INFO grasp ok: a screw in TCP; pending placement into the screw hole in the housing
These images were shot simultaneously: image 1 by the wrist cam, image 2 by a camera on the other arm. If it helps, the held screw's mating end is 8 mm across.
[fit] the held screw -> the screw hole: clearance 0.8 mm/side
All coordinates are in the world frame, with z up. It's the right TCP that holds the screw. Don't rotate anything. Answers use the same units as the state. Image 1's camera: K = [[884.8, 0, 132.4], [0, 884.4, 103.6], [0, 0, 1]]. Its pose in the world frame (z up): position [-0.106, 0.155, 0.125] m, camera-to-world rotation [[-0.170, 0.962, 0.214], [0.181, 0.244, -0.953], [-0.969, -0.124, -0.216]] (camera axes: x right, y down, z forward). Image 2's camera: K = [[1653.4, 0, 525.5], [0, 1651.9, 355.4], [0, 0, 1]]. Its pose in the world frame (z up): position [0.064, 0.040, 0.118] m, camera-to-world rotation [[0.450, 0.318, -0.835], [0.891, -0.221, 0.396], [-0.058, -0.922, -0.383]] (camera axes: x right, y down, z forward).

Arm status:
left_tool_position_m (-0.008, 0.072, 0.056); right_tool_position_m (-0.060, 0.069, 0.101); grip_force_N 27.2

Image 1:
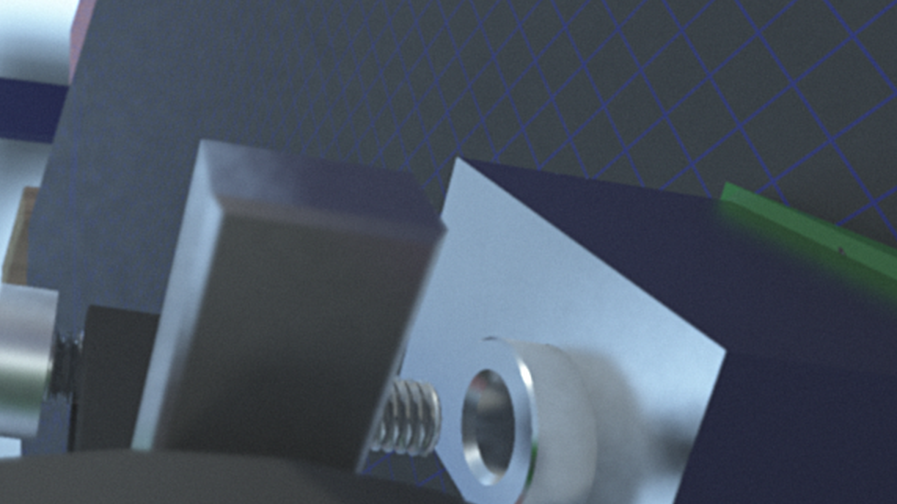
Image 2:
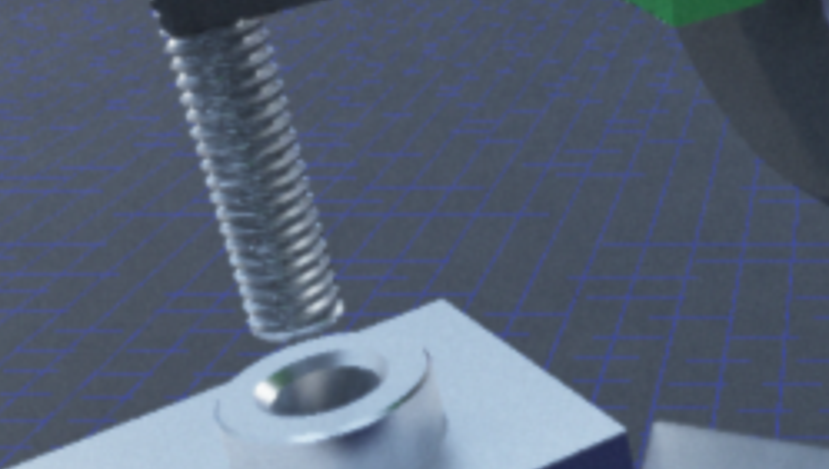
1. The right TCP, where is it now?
(-0.060, 0.069, 0.101)
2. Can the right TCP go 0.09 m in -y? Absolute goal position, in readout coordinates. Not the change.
(-0.060, -0.021, 0.101)
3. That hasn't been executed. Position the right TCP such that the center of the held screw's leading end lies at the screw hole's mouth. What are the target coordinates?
(-0.060, 0.071, 0.095)
